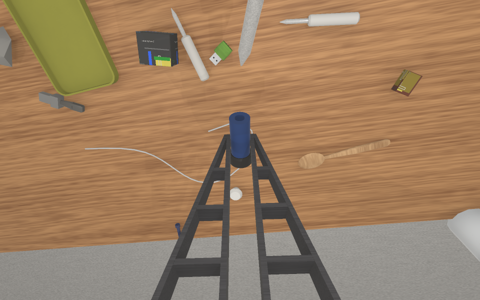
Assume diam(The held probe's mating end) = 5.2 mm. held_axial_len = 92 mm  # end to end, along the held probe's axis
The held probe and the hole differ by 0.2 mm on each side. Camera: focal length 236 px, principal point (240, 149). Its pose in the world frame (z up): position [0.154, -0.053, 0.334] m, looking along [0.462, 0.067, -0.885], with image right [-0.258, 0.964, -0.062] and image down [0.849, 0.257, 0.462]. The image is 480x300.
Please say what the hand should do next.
Tilt the held probe's rear end 10° left and 22° to the far side, pivoting on its tip. Shift the held probe 1.4 mm left. Then slide it straight in.
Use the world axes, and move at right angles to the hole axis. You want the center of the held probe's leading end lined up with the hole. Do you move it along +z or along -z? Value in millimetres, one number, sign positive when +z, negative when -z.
-0.3
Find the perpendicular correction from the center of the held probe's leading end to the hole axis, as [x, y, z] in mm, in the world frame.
[0.3, -1.4, -0.3]
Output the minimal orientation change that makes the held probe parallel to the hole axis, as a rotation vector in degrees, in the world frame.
[9, -20, 11]
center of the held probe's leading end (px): (241, 65)
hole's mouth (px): (239, 117)
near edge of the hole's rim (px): (239, 121)
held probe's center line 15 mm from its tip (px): (247, 36)
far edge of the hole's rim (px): (239, 114)
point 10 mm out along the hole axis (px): (239, 101)
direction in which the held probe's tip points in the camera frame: [-0.16, 0.41, 0.90]
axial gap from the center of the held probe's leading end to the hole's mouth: 28.5 mm
